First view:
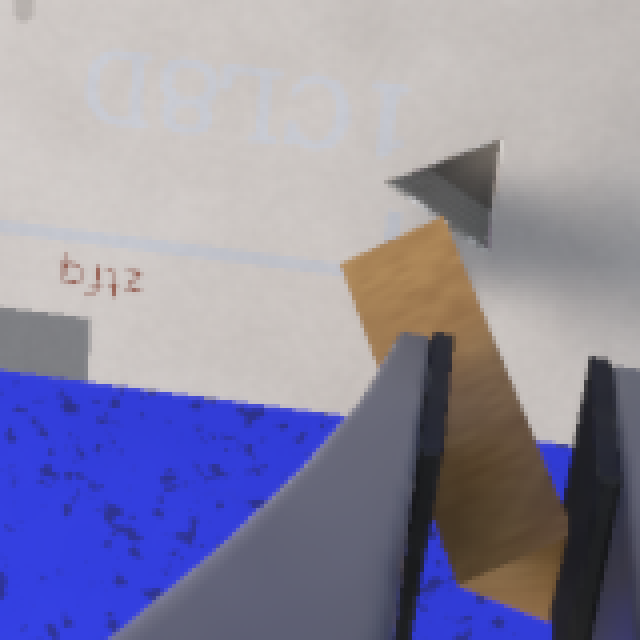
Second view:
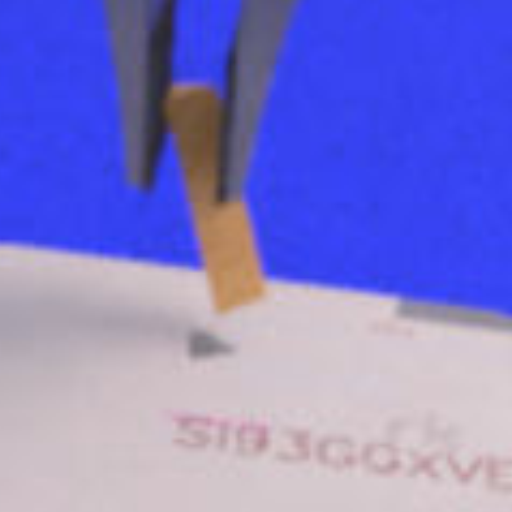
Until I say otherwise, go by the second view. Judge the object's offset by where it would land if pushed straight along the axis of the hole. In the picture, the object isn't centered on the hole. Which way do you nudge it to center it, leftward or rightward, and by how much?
Leftward, 3 mm
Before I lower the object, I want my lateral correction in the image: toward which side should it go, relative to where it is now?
The left.
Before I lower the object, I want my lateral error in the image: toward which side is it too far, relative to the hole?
The right.
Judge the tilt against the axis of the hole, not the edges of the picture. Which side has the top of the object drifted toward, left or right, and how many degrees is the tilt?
Left, 19.2°
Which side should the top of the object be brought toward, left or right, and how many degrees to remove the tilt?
Right, 19.2°
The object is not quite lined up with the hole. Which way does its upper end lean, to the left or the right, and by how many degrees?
To the left, 19.2°
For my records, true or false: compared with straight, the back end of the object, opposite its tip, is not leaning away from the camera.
False
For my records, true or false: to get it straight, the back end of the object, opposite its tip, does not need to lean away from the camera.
True
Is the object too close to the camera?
No.
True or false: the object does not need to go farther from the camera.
True
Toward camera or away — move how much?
3 mm toward the camera.
